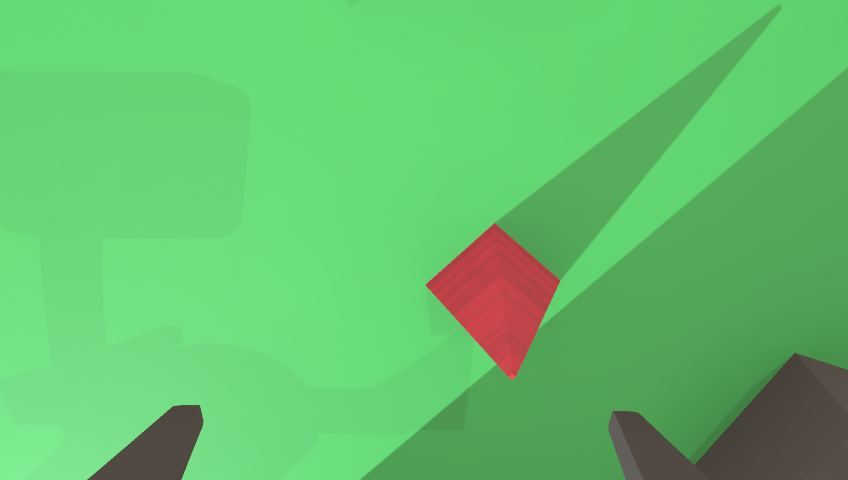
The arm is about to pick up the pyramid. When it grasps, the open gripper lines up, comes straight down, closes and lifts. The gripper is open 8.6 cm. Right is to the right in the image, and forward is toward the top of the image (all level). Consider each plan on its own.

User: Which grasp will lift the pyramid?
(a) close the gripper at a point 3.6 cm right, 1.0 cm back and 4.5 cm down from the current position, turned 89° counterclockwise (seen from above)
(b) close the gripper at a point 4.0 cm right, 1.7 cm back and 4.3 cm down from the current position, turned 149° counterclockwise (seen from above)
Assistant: (b)

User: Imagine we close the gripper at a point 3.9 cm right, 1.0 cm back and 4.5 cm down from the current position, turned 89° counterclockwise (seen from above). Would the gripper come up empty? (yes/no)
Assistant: yes

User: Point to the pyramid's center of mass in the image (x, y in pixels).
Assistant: [497, 303]

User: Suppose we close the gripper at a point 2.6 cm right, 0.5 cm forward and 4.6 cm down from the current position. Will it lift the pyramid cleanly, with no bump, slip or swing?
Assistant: No

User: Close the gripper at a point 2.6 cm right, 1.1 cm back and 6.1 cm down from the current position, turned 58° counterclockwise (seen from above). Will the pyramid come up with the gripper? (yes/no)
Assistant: yes
